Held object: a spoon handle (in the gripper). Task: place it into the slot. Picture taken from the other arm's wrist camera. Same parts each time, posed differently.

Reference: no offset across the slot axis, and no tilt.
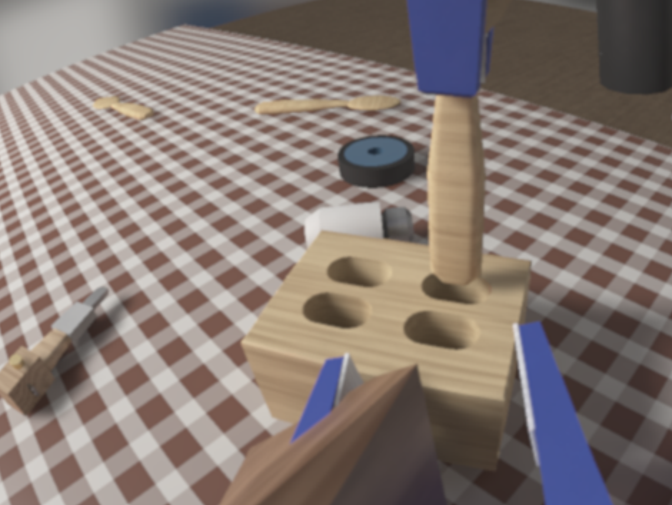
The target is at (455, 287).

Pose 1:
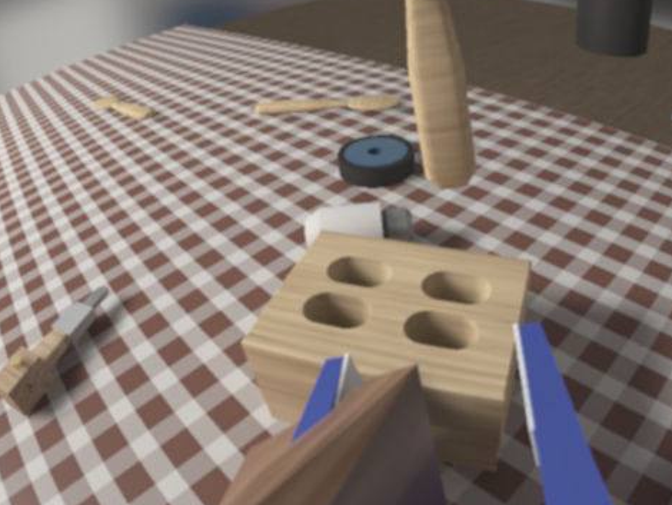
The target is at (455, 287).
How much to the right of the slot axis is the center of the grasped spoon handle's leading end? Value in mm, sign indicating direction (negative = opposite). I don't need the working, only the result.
-1.1
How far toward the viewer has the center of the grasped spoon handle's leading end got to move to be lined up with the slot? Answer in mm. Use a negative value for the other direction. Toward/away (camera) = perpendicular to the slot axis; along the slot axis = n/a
18.3
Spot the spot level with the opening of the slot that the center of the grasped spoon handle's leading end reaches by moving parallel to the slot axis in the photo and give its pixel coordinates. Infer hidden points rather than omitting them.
(452, 251)
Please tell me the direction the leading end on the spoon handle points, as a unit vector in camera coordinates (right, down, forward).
[0.13, 0.85, 0.51]

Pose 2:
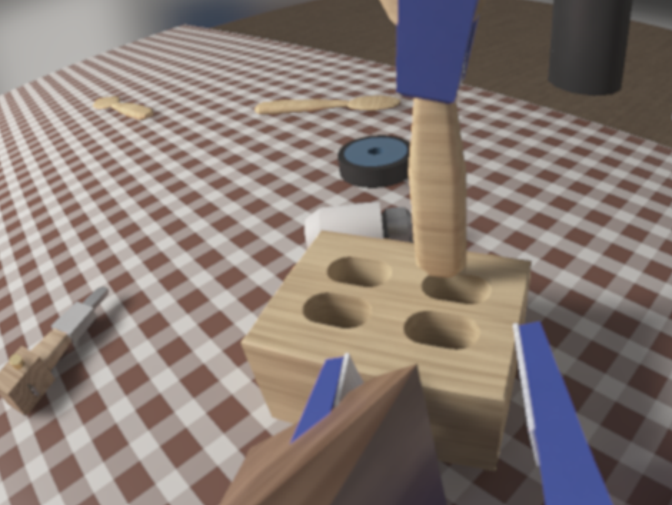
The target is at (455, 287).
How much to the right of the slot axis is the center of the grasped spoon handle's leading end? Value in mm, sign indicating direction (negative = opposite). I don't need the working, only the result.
-4.5
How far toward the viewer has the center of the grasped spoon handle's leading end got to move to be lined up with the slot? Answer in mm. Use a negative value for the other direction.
4.1
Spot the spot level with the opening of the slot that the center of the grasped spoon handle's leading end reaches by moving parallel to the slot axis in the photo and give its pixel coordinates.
(441, 278)
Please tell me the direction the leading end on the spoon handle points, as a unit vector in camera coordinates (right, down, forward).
[0.01, 0.78, 0.62]

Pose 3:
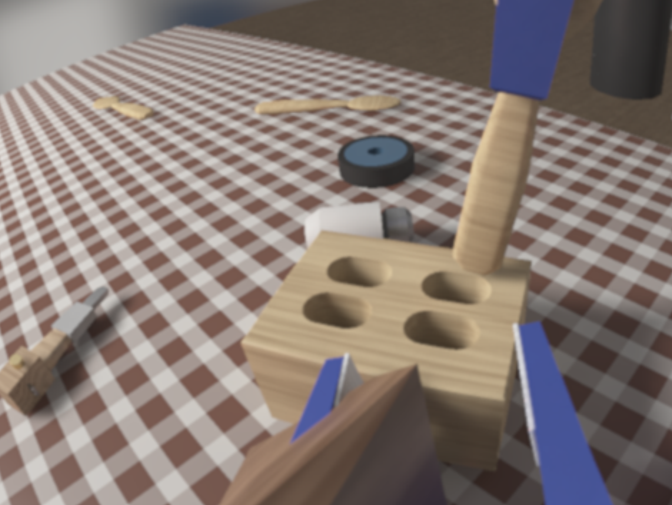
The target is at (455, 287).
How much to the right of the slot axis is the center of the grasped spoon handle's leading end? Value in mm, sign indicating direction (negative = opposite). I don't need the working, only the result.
5.8
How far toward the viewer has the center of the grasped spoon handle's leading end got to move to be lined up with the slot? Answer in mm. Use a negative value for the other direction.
5.4
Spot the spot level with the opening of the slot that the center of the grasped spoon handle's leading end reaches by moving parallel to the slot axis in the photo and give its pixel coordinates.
(474, 276)
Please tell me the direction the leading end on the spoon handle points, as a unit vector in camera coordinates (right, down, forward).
[-0.17, 0.78, 0.60]

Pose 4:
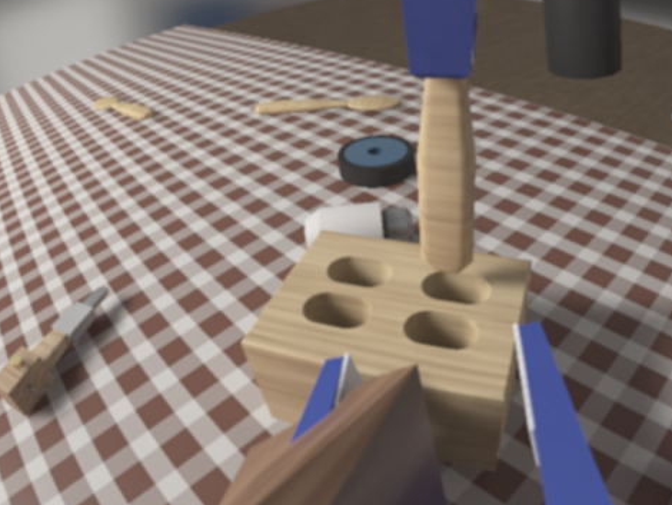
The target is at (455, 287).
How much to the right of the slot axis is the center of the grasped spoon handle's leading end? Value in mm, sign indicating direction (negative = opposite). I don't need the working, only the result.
-2.7
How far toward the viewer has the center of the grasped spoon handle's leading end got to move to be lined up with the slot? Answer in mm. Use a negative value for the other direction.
0.6
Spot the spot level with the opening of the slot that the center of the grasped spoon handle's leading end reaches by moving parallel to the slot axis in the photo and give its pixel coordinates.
(447, 286)
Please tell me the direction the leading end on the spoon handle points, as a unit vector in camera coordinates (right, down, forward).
[0.00, 0.82, 0.58]

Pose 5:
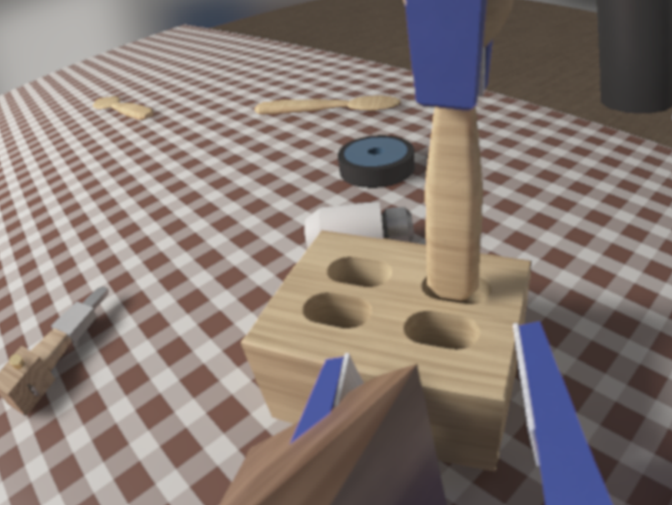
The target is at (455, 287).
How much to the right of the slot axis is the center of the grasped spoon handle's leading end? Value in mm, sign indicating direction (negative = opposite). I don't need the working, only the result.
-0.9
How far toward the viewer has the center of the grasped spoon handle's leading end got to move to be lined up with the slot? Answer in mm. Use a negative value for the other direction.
-3.4
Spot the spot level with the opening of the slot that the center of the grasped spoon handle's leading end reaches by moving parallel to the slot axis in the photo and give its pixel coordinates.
(452, 294)
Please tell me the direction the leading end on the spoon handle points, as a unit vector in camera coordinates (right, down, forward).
[-0.01, 0.84, 0.55]

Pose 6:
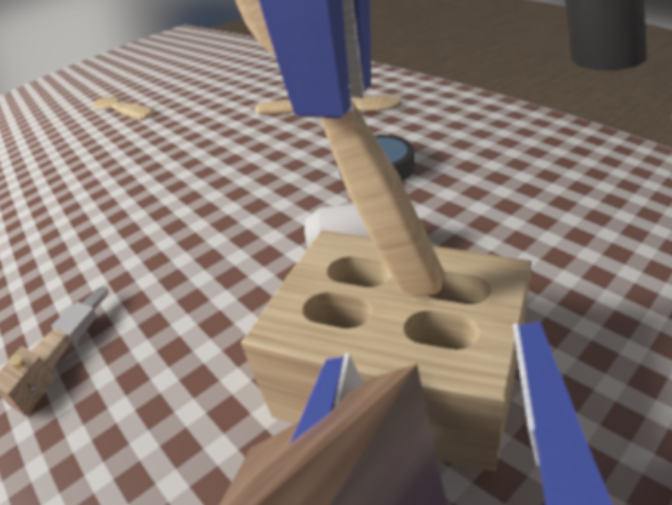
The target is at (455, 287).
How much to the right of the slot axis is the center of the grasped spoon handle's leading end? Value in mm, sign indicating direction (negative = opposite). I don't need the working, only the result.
-9.0
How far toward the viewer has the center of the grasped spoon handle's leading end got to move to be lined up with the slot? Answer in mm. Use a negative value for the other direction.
-4.3
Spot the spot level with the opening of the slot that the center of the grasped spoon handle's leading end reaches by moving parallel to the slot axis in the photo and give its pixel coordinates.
(427, 297)
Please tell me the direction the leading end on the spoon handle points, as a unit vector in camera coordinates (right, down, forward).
[0.36, 0.81, 0.46]

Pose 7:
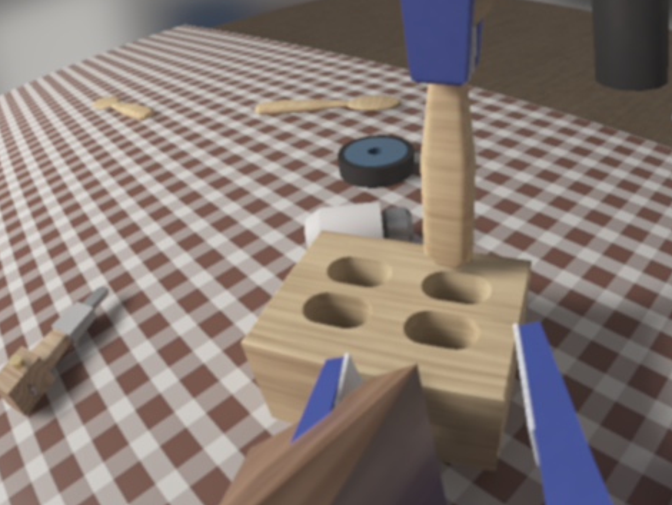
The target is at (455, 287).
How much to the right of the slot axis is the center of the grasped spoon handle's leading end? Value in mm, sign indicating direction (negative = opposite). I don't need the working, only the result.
-2.3
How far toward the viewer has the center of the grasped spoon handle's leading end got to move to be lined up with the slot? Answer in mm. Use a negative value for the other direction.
8.4
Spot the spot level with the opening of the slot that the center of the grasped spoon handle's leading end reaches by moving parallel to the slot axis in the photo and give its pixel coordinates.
(448, 270)
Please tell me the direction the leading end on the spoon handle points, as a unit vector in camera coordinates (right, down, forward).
[0.00, 0.82, 0.58]
